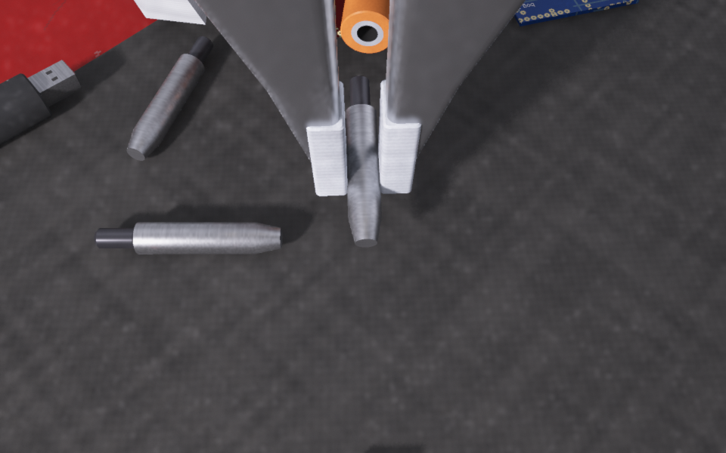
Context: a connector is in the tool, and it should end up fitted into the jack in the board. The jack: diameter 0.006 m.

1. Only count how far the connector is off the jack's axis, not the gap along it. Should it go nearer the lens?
Yes

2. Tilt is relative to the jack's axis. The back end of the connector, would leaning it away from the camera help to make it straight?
No

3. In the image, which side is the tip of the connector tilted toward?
Left
